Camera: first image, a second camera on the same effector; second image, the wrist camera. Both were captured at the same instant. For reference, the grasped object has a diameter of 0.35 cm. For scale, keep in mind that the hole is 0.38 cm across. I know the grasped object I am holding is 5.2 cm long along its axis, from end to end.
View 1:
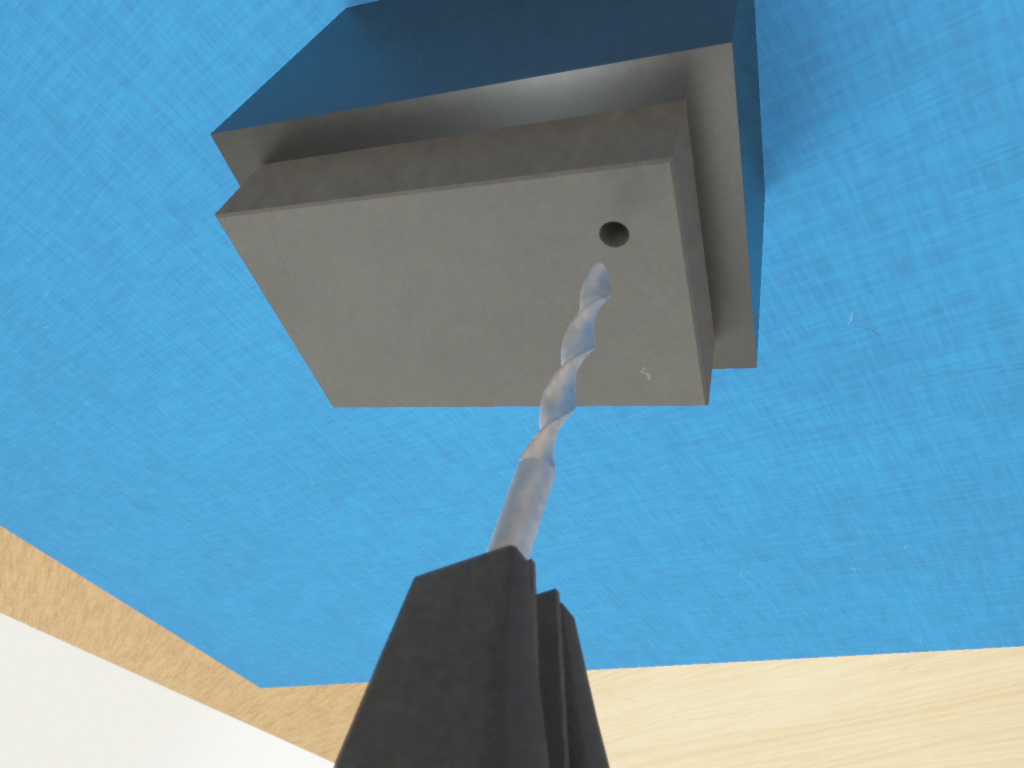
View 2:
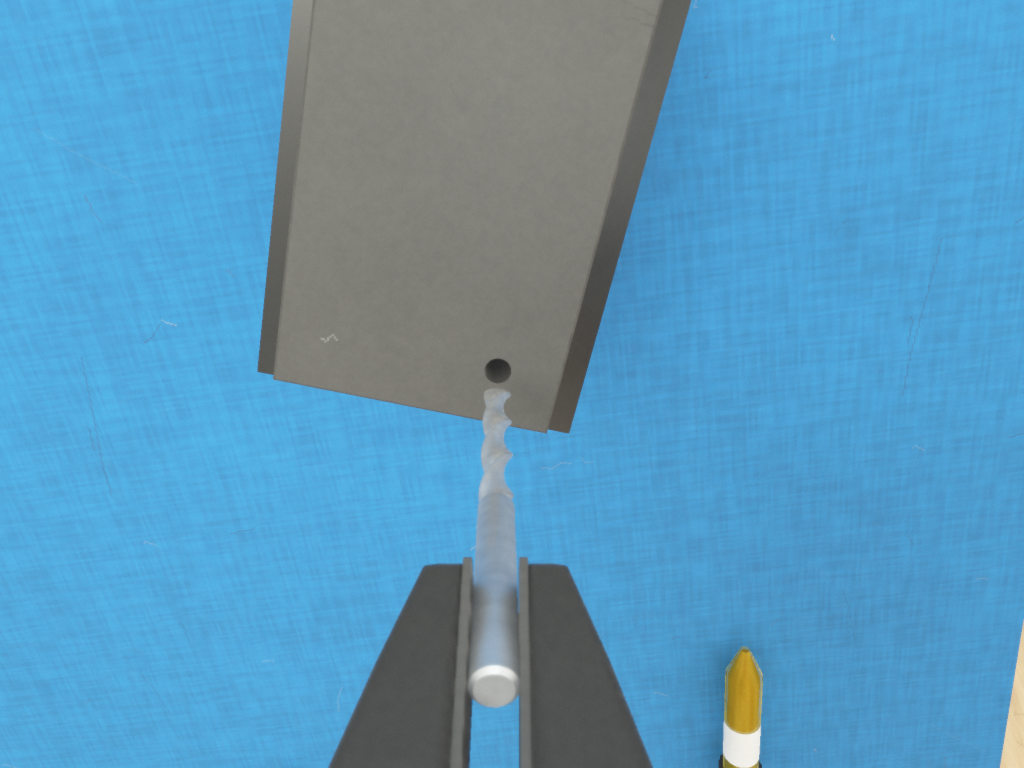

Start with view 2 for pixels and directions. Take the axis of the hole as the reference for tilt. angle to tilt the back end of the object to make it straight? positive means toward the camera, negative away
-2.0°
